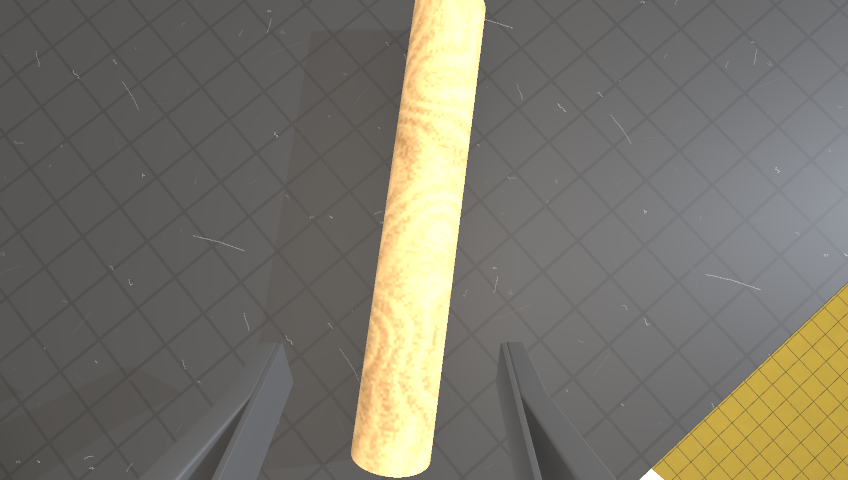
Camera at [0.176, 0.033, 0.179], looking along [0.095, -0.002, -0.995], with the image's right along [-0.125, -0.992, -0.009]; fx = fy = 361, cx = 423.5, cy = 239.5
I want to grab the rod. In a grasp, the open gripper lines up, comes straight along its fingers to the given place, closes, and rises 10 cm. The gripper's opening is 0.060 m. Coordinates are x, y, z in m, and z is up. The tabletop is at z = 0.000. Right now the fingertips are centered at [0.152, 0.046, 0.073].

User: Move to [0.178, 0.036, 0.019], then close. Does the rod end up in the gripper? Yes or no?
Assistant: Yes
